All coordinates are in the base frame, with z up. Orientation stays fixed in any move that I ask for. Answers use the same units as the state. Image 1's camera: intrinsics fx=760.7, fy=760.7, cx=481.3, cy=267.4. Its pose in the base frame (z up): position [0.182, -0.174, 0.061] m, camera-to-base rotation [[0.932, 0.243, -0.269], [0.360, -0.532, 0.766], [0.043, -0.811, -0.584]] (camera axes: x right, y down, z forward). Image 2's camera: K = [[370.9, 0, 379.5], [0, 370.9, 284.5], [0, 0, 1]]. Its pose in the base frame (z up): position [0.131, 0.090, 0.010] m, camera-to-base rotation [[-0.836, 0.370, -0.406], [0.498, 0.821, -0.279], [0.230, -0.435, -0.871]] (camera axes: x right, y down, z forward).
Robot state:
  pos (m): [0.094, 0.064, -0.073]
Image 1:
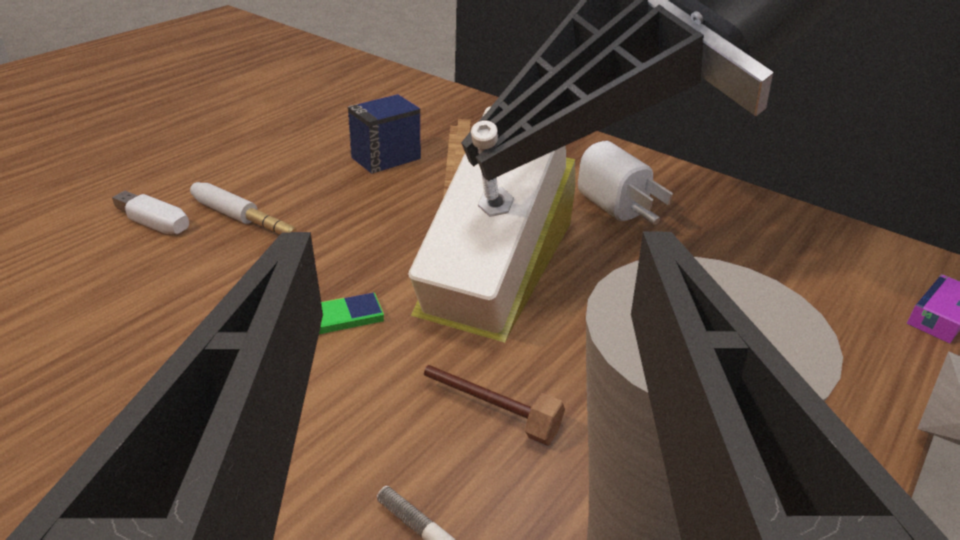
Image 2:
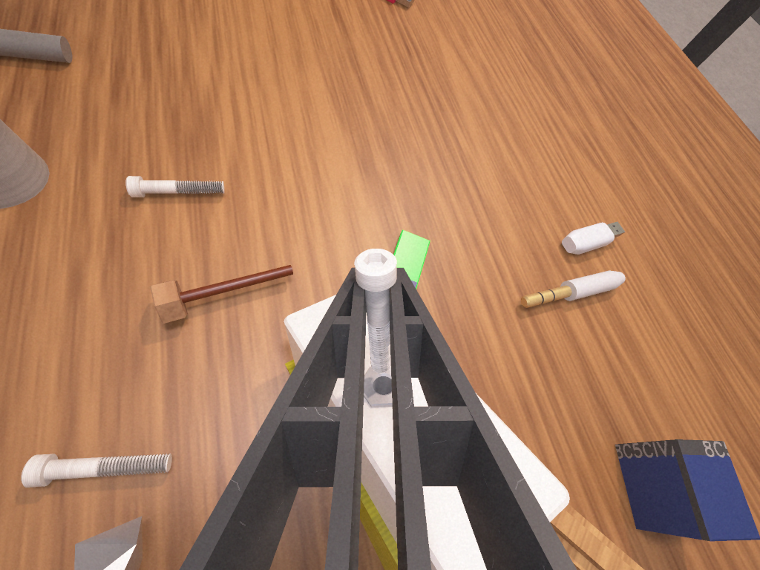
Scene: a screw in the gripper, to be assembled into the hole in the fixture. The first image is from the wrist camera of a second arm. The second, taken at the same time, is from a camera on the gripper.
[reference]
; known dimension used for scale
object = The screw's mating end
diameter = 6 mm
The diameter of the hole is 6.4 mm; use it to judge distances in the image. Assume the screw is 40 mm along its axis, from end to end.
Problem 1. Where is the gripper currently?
[0.094, 0.064, -0.073]

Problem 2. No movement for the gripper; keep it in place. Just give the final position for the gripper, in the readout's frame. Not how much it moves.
[0.094, 0.064, -0.073]
